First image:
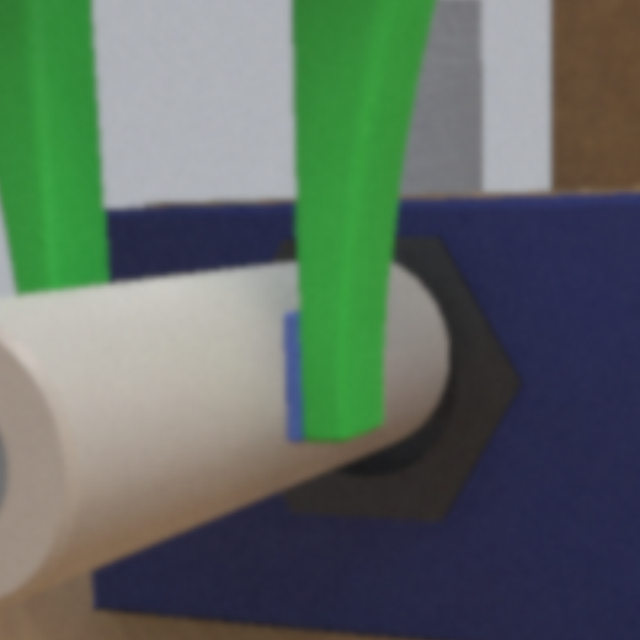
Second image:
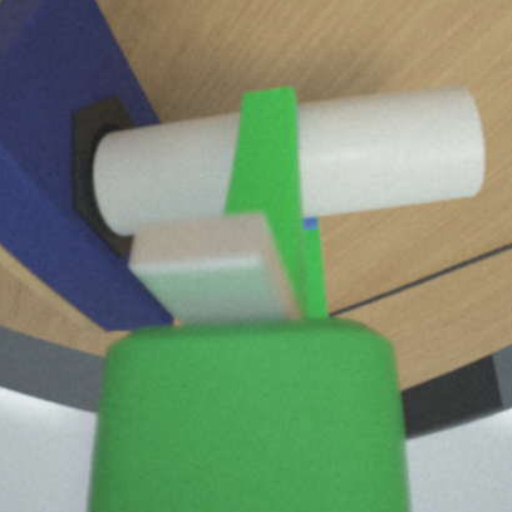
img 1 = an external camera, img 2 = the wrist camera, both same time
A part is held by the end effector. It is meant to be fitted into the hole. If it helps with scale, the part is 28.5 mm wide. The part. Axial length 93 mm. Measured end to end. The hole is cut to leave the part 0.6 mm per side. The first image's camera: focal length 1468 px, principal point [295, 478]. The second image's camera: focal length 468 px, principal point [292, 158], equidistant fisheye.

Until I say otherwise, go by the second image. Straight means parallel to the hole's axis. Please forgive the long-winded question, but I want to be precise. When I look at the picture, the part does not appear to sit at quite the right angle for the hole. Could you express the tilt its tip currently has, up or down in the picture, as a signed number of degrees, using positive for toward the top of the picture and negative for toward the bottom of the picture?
+2°

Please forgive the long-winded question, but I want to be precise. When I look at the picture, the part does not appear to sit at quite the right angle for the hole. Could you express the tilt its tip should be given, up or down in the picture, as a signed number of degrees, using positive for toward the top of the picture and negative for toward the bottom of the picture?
-2°

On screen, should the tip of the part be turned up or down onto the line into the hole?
down

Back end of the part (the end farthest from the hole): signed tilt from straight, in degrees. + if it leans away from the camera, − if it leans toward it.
2°

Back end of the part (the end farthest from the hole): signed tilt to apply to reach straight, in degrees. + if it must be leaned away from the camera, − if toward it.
-2°

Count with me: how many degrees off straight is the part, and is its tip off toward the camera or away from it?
2 degrees, toward the camera.

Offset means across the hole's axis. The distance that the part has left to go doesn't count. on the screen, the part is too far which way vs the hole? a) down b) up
a

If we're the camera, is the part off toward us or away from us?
toward us

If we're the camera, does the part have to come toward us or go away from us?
away from us
